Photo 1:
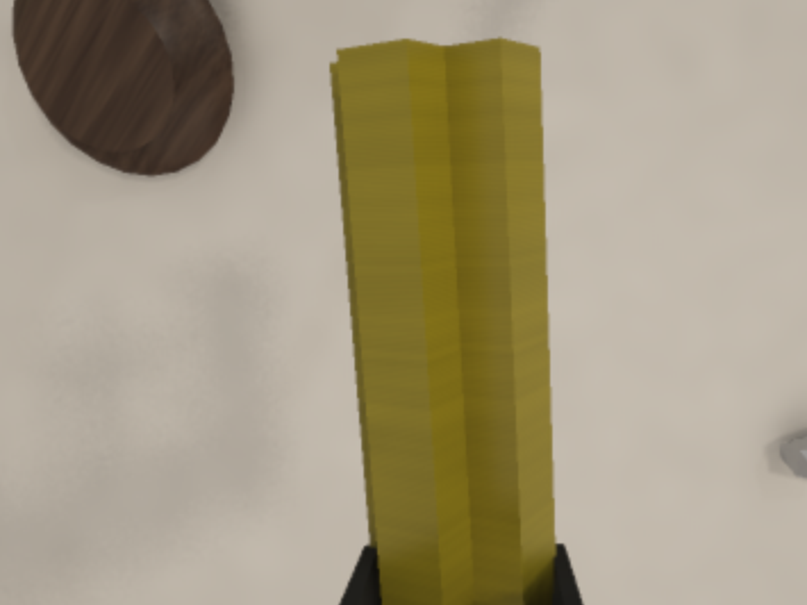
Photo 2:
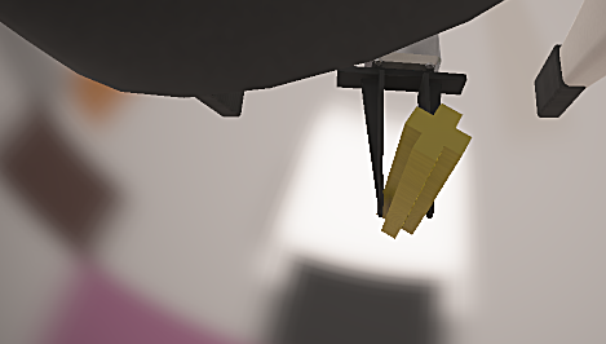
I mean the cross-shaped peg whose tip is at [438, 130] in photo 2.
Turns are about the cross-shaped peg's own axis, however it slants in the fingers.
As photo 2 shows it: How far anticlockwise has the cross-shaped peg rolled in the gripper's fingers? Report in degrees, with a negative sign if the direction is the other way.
-31
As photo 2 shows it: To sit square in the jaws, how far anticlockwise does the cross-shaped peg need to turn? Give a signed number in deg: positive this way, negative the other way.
31
